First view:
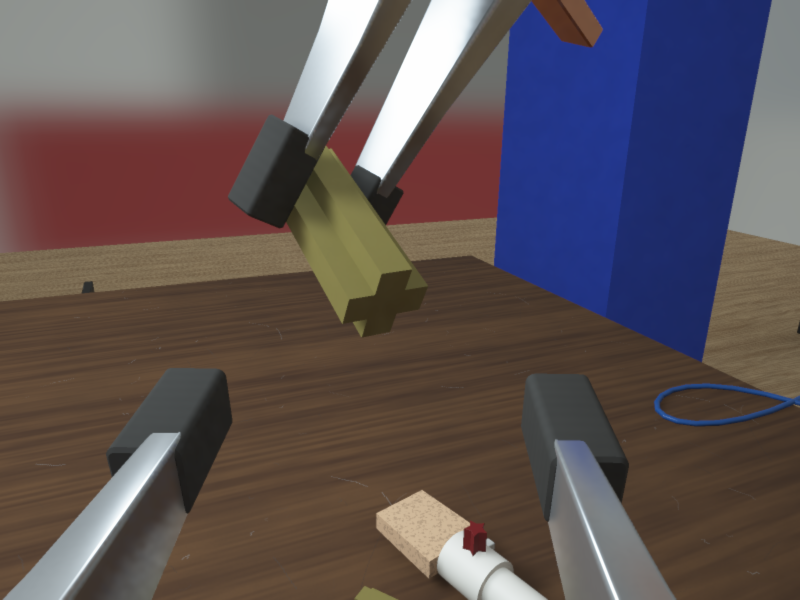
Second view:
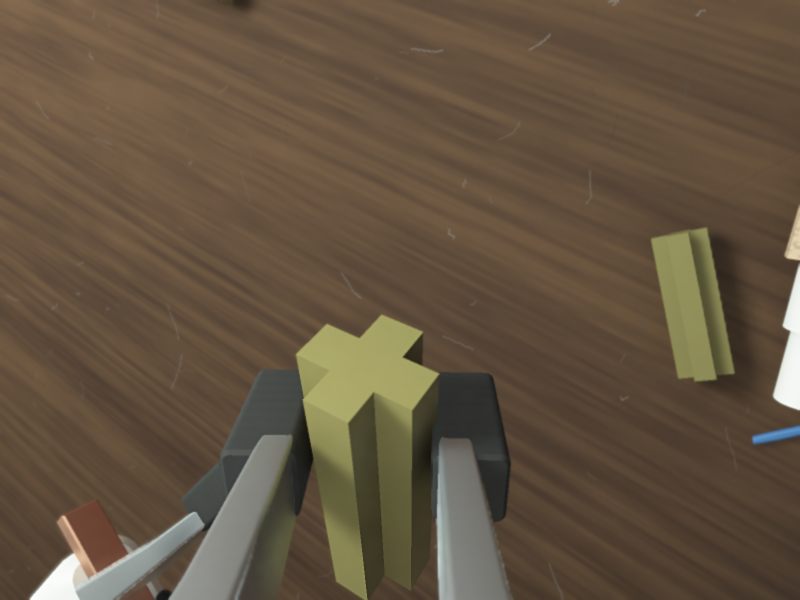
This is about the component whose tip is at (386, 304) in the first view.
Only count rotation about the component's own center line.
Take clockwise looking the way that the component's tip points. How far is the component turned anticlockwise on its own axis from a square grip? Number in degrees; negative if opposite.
-30

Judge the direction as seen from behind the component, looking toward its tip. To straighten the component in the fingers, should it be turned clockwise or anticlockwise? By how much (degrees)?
30° anticlockwise

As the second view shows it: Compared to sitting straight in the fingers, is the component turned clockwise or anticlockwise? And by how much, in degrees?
30° clockwise

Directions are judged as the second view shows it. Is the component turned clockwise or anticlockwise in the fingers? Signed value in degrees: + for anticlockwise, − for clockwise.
-30
